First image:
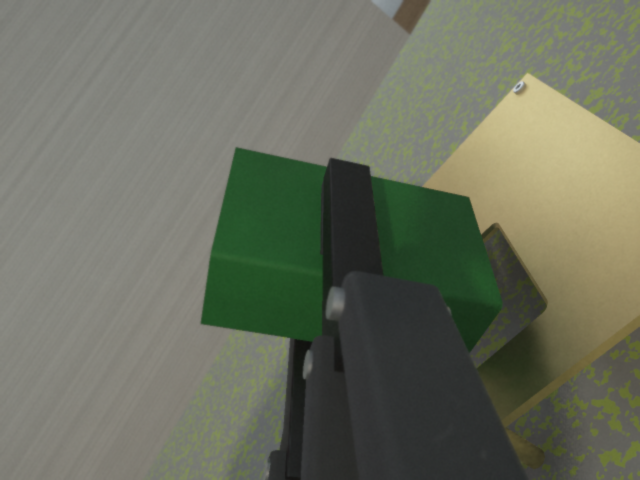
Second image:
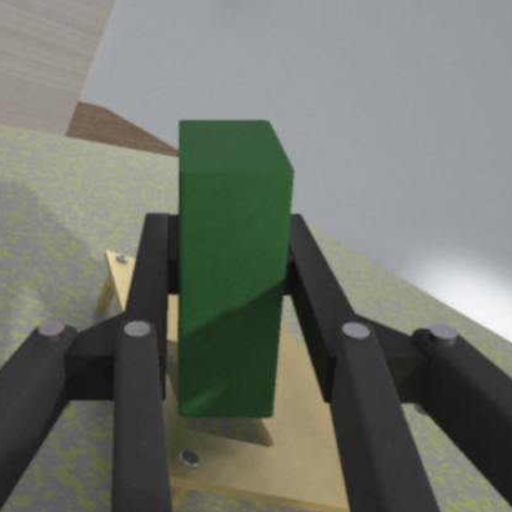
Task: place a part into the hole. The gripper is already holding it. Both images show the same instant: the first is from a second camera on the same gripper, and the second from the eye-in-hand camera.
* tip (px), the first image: (464, 276)
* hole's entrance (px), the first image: (483, 290)
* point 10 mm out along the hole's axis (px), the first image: (456, 270)
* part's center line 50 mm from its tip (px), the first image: (274, 241)
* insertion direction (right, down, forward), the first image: [0.79, 0.53, 0.31]
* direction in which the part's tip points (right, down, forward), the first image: [0.97, 0.18, 0.17]
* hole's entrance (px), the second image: (209, 387)
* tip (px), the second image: (220, 366)
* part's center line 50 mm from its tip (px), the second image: (227, 196)
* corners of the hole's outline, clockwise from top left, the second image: (157, 338), (225, 355), (272, 445), (189, 427)
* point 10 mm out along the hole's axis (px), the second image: (224, 357)
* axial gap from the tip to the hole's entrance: 7 mm
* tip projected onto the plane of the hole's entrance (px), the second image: (209, 387)
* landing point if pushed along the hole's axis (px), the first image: (483, 290)

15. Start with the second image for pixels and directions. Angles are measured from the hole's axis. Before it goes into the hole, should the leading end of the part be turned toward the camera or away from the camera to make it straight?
toward

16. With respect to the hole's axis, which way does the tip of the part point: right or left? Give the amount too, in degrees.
right, 19 degrees

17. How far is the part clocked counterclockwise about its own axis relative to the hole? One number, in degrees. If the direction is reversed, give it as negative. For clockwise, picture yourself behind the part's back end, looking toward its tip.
-12

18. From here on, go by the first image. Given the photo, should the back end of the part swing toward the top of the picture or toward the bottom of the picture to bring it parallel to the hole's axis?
up

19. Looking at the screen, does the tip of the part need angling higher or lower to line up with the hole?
Lower
